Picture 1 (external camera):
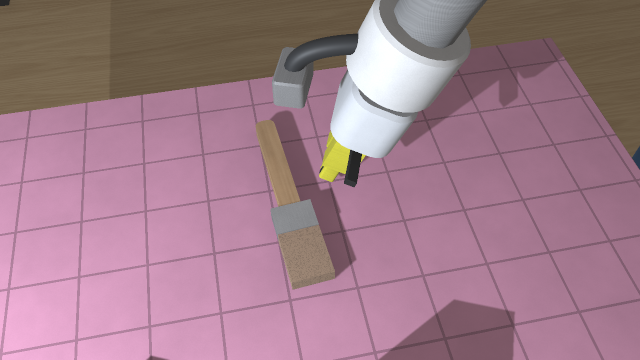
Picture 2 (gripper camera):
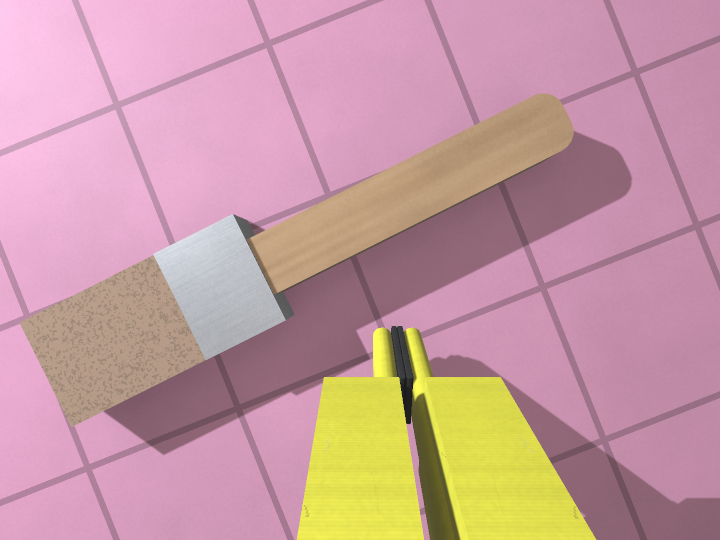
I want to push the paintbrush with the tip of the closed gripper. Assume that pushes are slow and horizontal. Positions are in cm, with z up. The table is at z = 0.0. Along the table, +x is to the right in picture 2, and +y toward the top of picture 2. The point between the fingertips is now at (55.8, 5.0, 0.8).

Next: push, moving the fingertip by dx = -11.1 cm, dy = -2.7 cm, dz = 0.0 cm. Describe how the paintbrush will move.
It slides along with almost no turn.

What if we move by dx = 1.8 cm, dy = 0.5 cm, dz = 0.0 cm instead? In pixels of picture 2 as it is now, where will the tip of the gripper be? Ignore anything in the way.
(455, 330)
